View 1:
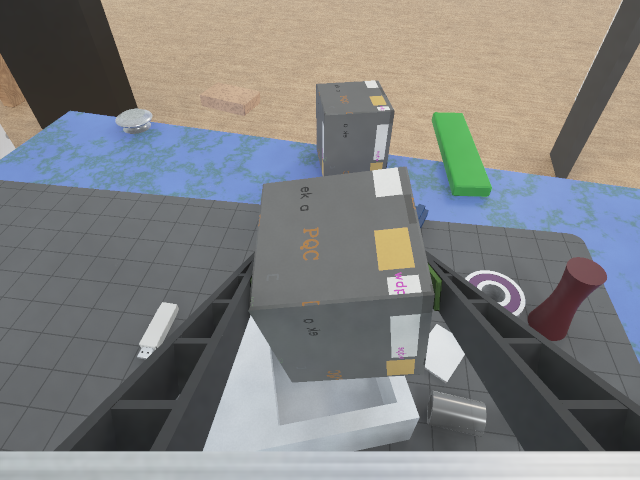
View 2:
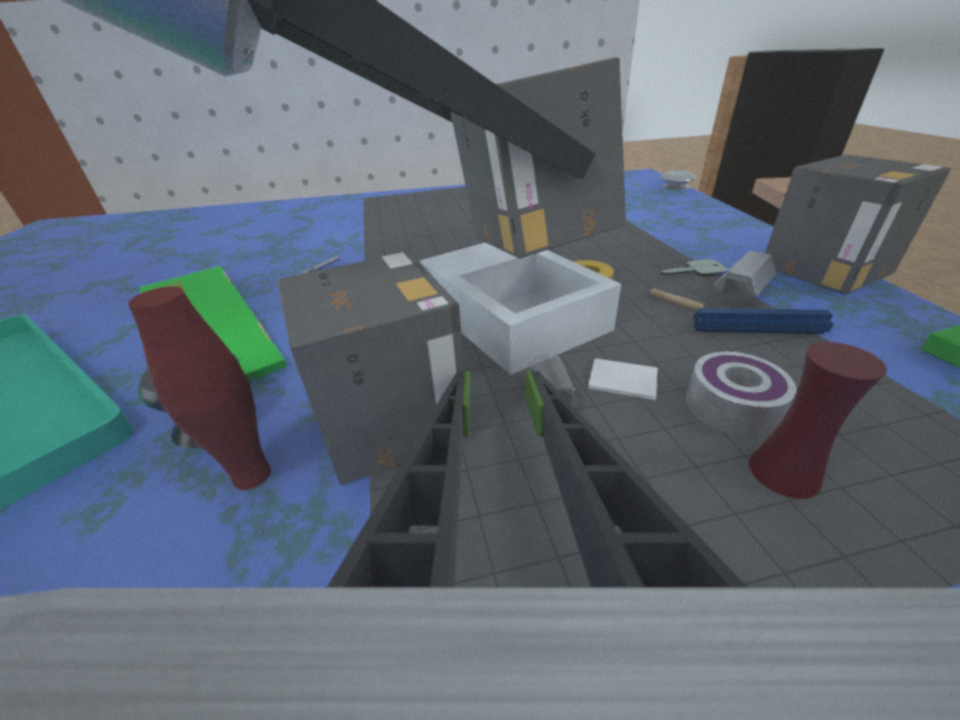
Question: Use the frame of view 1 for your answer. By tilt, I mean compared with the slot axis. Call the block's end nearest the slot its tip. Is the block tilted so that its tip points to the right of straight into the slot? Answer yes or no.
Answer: yes

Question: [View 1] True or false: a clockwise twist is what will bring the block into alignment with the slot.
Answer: False

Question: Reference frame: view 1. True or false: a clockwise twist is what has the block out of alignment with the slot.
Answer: True

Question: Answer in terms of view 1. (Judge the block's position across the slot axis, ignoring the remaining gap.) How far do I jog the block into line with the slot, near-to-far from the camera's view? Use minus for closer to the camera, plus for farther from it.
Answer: -5 mm

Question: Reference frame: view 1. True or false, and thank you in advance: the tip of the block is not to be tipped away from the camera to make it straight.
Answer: True

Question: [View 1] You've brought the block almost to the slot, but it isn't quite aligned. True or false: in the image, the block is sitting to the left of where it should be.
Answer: False

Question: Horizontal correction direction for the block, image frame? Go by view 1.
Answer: left

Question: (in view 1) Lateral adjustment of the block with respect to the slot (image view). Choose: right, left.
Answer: Left
